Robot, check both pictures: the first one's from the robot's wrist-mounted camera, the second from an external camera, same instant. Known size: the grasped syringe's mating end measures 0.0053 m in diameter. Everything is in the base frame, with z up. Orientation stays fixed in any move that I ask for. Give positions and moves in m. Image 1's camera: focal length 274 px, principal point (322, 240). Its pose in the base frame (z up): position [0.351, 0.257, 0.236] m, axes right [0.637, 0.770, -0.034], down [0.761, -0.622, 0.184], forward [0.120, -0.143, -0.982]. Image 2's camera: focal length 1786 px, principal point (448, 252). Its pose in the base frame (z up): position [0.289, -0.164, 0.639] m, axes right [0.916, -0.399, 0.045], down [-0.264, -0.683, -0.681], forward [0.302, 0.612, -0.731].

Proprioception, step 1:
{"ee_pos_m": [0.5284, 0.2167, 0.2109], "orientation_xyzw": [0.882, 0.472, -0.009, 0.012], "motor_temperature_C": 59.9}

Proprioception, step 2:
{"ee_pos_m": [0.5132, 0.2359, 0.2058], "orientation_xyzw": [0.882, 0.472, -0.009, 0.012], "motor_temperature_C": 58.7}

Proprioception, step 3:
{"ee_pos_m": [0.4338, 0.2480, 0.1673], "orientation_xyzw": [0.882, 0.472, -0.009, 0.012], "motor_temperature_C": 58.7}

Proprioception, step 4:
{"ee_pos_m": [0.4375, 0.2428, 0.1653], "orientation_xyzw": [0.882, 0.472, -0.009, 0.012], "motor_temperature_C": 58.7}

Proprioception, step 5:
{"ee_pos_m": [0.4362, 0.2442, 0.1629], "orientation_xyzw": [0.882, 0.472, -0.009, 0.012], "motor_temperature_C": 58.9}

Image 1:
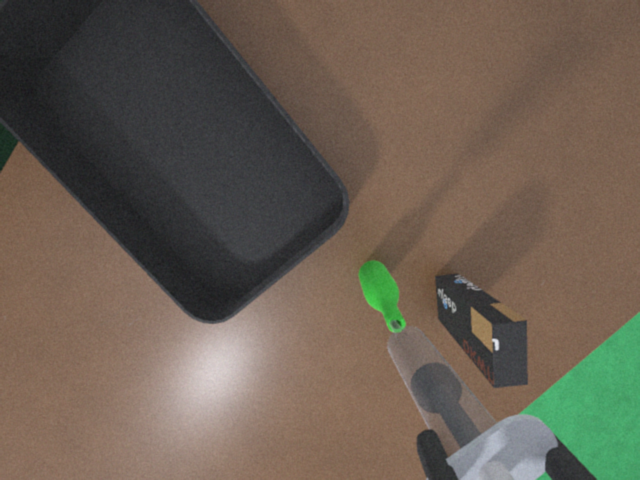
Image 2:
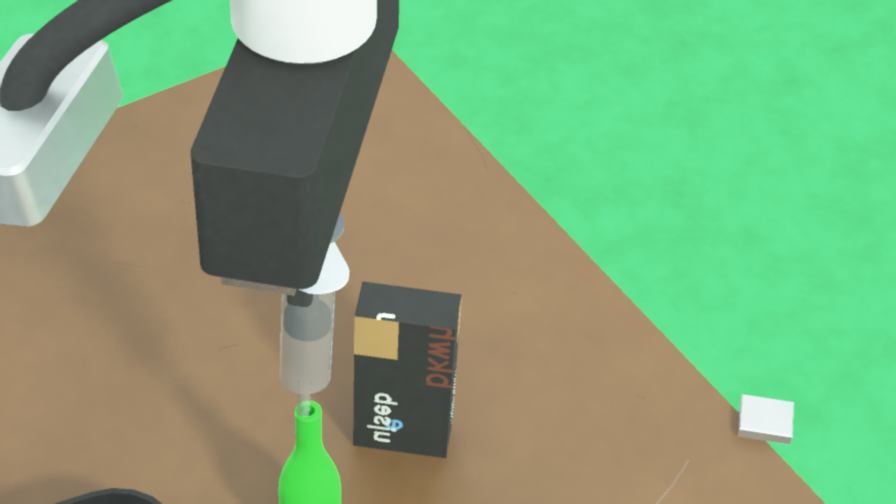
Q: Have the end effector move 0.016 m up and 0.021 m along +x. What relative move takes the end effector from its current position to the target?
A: [0.0210, 0.0000, 0.0160]

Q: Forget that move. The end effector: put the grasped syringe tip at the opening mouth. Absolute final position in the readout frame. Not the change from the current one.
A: [0.4385, 0.2453, 0.1622]
